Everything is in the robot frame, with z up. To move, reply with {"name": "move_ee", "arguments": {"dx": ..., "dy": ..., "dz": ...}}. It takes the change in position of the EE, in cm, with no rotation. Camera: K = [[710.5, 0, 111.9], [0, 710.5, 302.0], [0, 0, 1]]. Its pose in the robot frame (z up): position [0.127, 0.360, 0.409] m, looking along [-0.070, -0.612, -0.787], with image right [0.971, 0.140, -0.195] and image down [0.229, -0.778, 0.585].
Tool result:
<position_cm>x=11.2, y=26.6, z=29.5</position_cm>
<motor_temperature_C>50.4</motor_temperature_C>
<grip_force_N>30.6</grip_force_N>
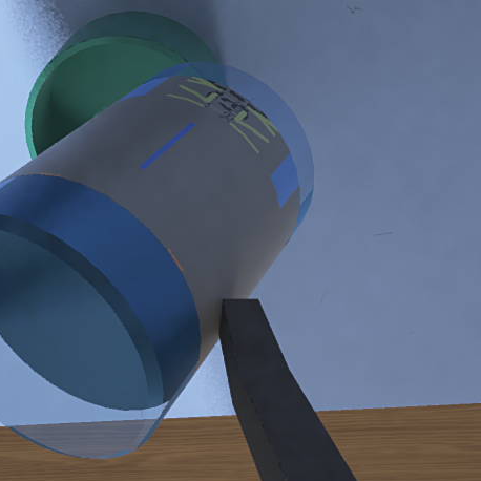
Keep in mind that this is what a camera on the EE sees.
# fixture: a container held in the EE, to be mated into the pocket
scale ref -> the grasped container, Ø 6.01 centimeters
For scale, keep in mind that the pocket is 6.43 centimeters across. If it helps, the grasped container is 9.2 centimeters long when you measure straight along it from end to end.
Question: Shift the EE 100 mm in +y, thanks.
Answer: {"name": "move_ee", "arguments": {"dx": 0.0, "dy": 10.0, "dz": 0.0}}
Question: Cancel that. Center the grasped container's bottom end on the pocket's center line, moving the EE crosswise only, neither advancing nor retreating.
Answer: {"name": "move_ee", "arguments": {"dx": -3.1, "dy": -1.4, "dz": 0.0}}
